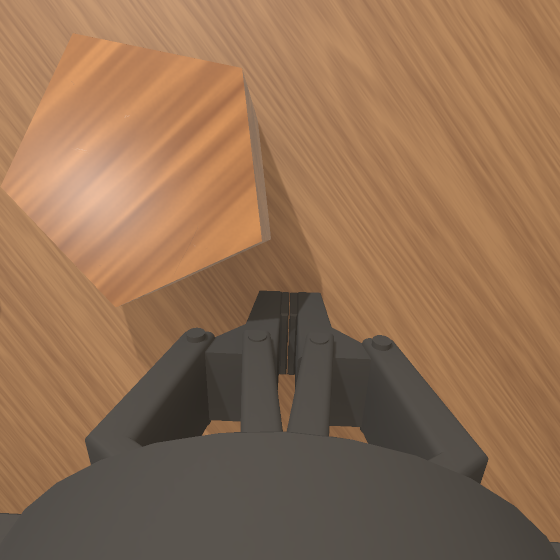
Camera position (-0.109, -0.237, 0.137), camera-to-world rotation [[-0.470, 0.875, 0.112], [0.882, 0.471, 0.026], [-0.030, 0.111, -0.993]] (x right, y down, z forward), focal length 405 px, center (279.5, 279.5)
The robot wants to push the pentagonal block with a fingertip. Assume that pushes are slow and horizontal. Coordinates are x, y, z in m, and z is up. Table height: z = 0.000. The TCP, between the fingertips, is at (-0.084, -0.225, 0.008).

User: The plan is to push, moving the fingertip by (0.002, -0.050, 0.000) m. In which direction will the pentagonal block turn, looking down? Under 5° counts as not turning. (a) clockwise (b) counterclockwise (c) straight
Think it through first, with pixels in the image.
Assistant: The push goes from (288, 321) to (148, 252).
In the image, it goes mostly left.
The center of mass is at (165, 181). Projected to the push's height, it's at (178, 187).
The push's line passes below the center of mass.
Pushing left, below the center of mass, turns it clockwise.
Answer: a
